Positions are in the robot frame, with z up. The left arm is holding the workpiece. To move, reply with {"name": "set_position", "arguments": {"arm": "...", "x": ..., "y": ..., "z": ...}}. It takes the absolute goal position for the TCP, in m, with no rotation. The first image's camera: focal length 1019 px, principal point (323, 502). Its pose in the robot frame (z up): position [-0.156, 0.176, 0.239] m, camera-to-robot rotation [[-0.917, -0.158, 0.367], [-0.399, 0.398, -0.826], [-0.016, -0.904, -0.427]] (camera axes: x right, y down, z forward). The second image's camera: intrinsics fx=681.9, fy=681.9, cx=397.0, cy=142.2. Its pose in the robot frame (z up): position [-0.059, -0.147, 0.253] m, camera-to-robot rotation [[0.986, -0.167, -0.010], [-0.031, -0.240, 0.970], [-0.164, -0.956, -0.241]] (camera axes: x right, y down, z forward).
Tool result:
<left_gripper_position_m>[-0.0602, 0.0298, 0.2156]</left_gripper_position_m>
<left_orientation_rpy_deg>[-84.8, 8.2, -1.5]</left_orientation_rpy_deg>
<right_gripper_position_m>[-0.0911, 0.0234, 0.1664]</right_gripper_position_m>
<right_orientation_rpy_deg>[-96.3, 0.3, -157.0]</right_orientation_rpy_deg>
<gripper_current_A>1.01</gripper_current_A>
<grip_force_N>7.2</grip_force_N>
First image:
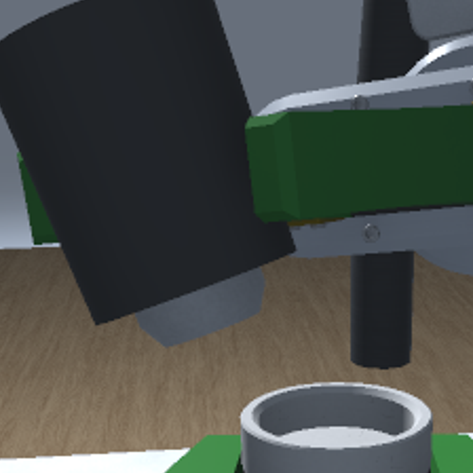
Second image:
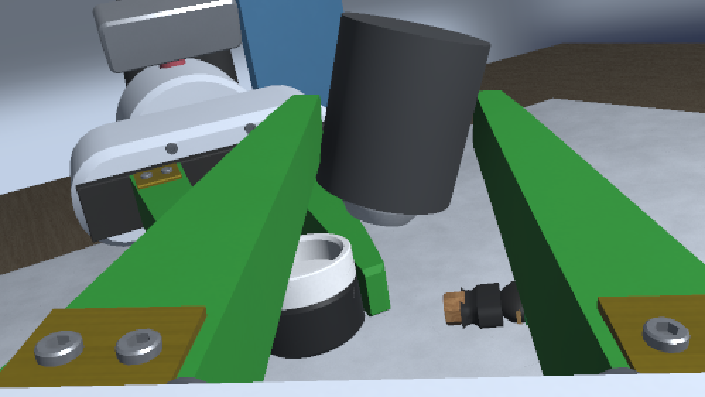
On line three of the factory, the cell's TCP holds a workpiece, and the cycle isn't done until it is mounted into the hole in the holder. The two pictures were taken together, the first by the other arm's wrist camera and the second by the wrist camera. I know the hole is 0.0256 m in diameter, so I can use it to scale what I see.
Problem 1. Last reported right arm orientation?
[-96.3, 0.3, -157.0]
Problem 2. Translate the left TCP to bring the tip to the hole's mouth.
{"name": "set_position", "arguments": {"arm": "left", "x": -0.0855, "y": 0.0352, "z": 0.2055}}
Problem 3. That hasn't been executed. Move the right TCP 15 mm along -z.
{"name": "set_position", "arguments": {"arm": "right", "x": -0.0911, "y": 0.0234, "z": 0.1514}}
